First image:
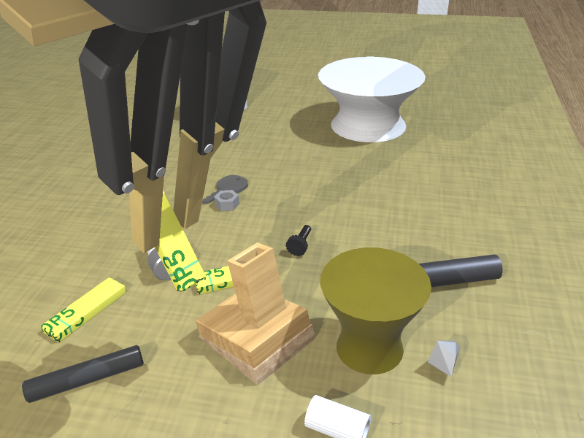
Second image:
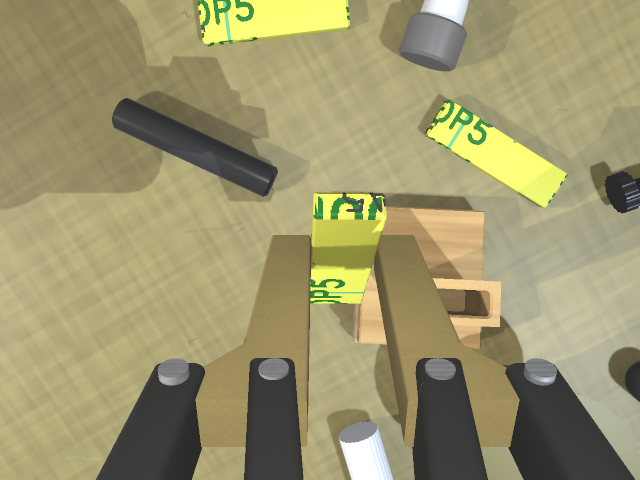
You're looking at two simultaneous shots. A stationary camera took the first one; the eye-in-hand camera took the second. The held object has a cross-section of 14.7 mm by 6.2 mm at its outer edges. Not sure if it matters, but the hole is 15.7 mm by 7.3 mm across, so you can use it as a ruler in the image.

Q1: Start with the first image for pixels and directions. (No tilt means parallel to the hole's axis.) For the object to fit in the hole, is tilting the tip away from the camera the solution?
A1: Yes

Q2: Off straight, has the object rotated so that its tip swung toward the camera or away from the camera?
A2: Toward the camera

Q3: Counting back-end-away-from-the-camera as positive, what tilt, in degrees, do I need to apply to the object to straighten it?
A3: -19.0 degrees

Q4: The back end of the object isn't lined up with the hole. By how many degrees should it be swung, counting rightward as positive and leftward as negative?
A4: +10.6°

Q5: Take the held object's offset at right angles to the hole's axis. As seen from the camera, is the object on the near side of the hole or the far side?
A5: near

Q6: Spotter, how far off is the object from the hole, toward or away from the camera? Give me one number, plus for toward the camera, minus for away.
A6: +18.1 mm

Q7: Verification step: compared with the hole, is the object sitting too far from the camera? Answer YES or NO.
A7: NO

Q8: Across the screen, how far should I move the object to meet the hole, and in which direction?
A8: 31.7 mm to the right

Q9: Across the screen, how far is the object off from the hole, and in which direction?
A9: 31.7 mm to the left

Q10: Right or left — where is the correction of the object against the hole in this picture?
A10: Right
